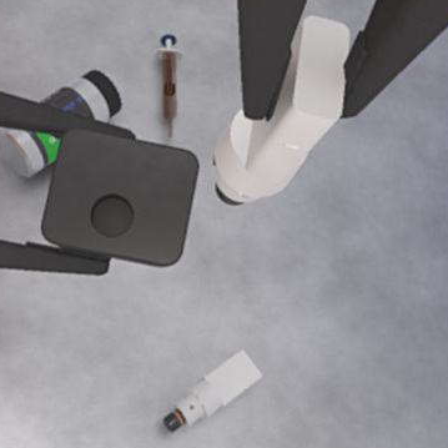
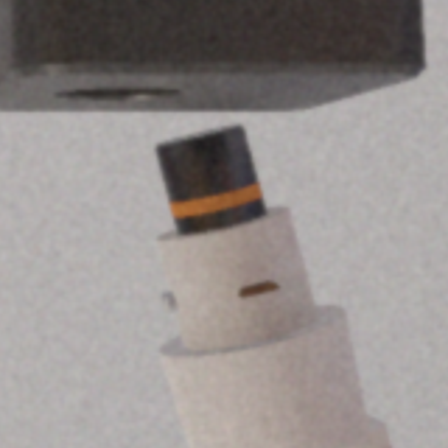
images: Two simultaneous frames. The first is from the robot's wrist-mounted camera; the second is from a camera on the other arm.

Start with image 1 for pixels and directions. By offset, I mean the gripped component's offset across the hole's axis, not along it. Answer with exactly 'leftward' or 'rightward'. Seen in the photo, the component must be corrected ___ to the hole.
leftward

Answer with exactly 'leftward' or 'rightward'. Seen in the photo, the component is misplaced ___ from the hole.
rightward

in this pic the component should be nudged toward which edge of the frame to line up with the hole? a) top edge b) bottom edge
b

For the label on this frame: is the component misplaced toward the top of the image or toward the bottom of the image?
Top

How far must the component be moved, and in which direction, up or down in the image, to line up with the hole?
7.4 mm down

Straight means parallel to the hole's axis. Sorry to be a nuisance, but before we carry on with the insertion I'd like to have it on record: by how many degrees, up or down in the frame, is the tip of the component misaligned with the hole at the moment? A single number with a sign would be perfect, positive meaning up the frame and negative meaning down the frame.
-13°

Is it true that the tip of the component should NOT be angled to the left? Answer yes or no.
yes

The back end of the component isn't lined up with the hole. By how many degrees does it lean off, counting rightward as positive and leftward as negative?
+6°

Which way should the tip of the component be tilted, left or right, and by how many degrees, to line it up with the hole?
Right, 6 degrees
